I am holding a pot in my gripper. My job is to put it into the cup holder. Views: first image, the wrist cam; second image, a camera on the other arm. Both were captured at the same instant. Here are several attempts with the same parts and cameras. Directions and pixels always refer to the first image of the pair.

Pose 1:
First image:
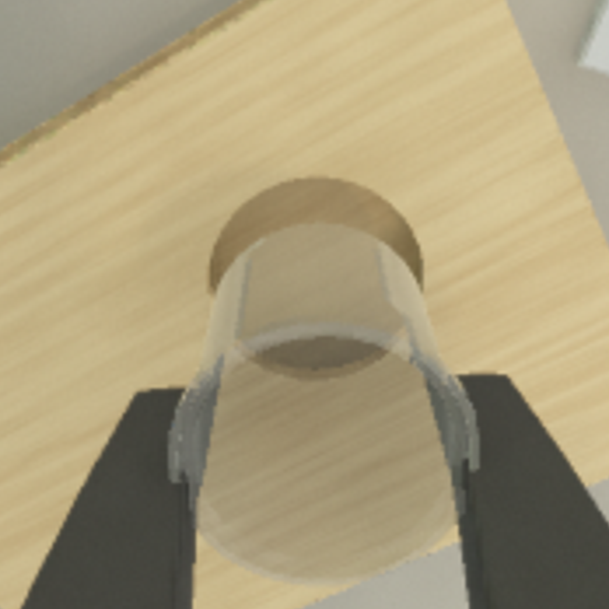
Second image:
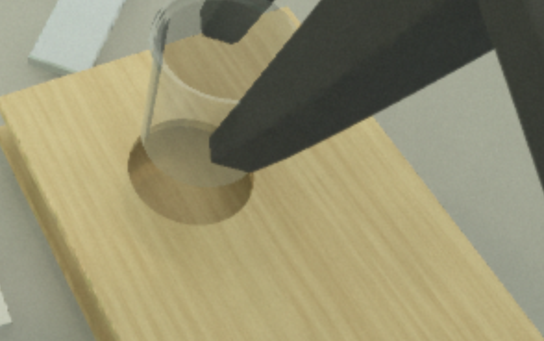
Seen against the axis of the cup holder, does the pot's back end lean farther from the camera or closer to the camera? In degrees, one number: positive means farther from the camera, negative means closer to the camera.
0
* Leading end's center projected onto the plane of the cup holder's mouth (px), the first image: [315, 284]
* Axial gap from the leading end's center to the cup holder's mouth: 15 mm

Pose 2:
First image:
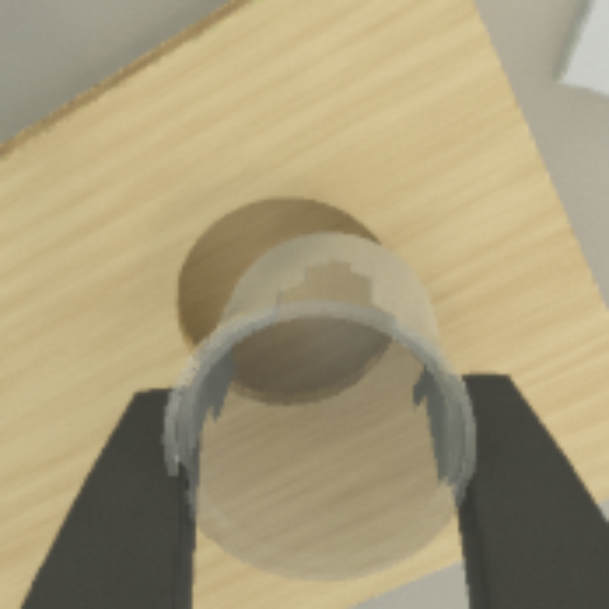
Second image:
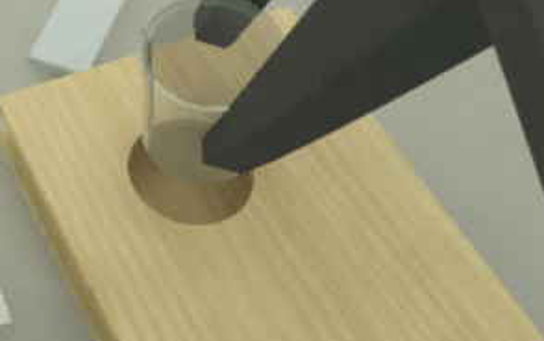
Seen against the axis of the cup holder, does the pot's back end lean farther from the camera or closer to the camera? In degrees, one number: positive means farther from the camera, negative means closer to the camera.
-5
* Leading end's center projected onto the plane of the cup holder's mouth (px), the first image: [327, 313]
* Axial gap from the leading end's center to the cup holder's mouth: 8 mm

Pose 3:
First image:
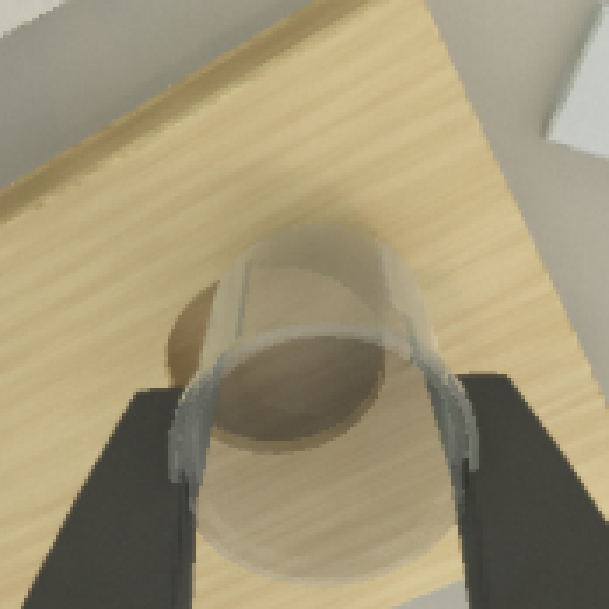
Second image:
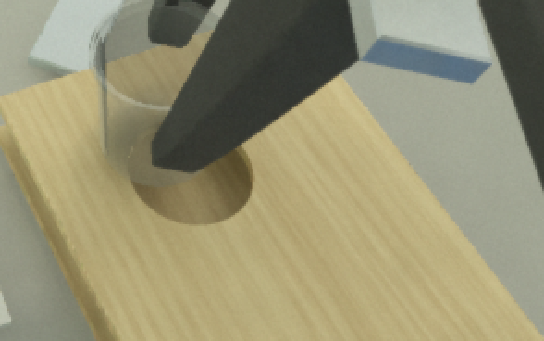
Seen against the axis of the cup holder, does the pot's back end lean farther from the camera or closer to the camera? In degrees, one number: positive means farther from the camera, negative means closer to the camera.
-6
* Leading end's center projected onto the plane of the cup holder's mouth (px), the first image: [316, 310]
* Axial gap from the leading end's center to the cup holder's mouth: 5 mm

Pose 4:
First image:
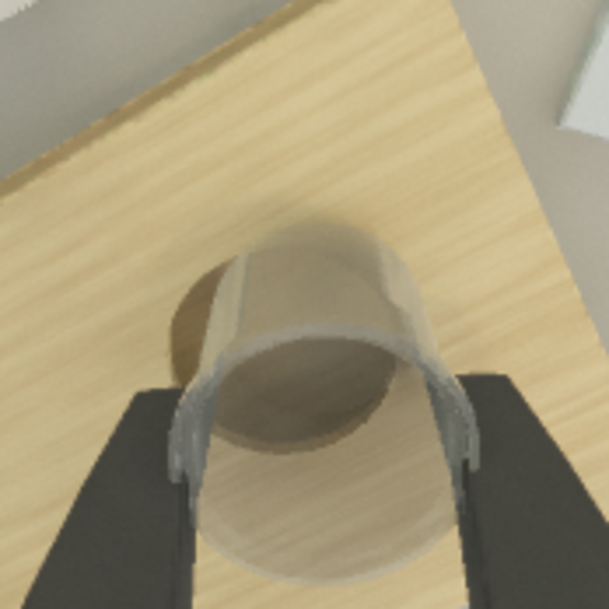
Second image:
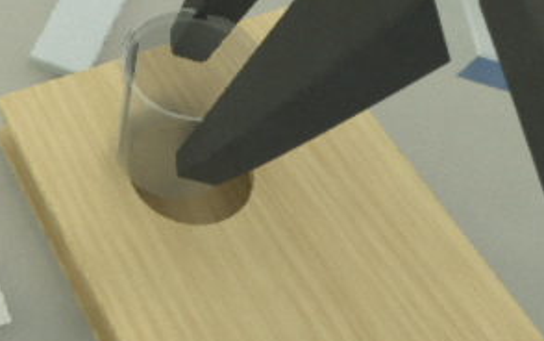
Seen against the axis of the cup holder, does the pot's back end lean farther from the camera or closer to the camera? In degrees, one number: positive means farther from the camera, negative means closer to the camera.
0
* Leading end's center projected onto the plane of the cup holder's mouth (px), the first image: [317, 322]
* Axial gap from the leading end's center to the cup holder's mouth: 1 mm

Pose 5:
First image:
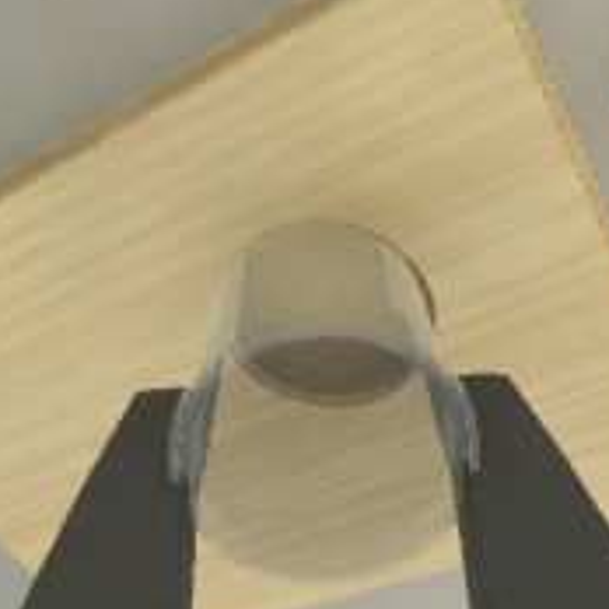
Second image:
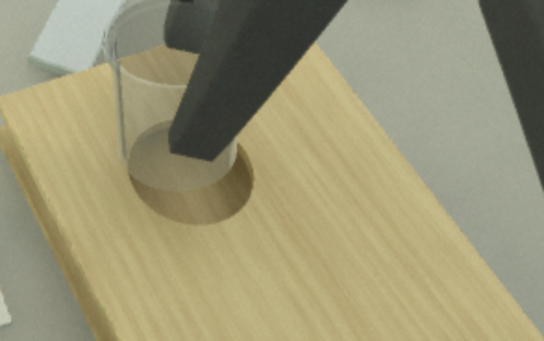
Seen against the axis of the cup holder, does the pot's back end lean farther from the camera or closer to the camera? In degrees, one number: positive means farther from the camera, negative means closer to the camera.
-10
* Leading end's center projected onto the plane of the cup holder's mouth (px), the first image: [325, 291]
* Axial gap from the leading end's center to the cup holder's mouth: 9 mm

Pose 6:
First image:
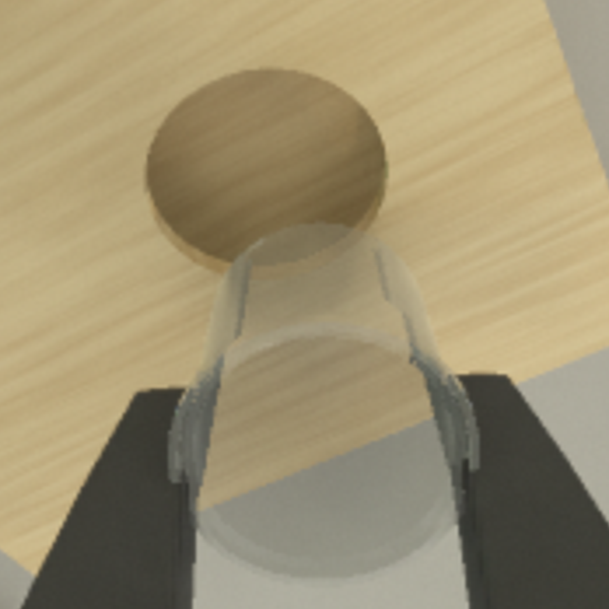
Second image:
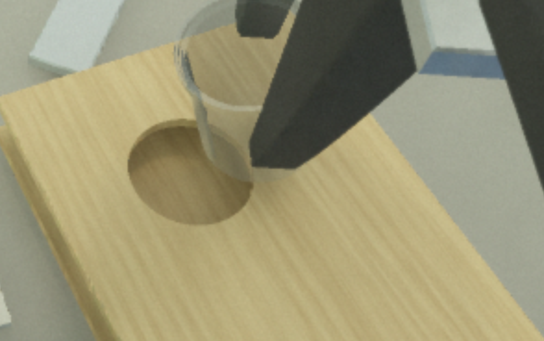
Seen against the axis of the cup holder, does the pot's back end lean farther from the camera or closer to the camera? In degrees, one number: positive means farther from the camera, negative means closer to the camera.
-16
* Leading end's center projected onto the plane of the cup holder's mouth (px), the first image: [310, 275]
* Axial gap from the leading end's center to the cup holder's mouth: 11 mm
